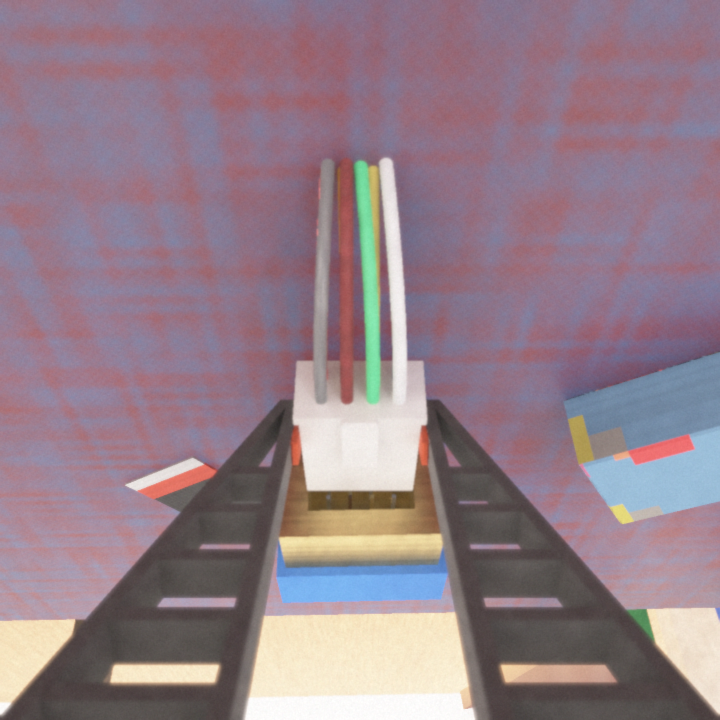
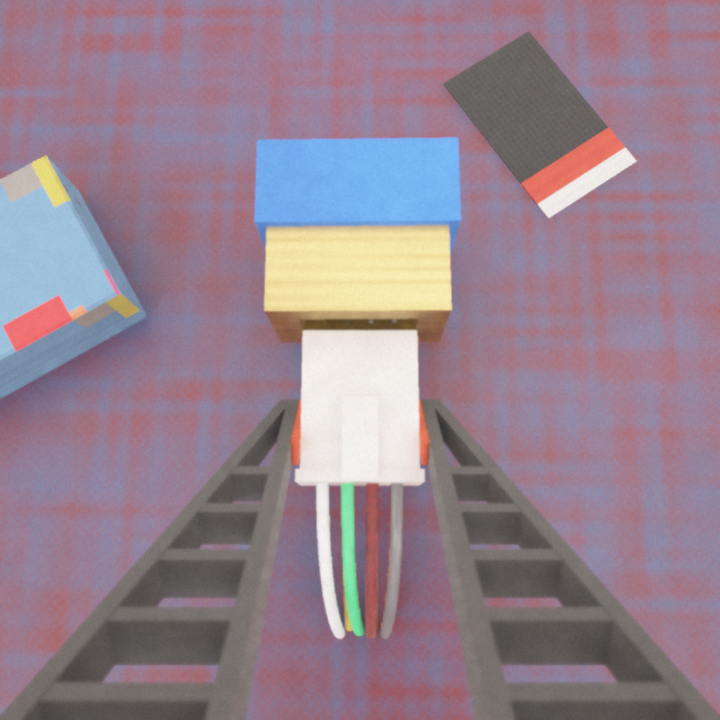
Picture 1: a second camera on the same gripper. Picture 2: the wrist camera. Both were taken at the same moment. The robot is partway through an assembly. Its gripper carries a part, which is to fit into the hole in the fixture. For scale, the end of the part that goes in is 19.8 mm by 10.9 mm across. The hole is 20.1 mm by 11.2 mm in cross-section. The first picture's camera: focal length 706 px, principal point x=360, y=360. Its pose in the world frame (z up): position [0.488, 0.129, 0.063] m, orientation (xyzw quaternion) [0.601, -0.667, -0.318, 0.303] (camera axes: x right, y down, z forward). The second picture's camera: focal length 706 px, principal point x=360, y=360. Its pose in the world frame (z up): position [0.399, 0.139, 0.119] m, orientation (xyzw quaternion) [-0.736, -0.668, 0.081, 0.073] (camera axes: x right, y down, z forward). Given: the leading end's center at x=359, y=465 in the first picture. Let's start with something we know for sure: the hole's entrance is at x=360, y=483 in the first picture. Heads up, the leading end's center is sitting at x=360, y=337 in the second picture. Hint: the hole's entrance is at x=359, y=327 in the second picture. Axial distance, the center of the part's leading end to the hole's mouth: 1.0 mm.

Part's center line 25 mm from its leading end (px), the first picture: x=360, y=392
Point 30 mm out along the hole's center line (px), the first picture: x=361, y=392
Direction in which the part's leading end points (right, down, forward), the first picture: [0.00, 0.60, 0.80]
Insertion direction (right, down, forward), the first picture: [0.00, 0.61, 0.79]
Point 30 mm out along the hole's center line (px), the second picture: x=359, y=500
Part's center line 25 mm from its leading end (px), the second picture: x=359, y=477
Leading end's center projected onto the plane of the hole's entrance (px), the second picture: x=360, y=332
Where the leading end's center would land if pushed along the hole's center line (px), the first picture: x=359, y=467
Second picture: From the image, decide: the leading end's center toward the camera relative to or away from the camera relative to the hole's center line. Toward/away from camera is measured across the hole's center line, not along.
Away
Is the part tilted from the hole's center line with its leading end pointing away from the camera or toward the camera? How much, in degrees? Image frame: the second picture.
Away, 1 degree
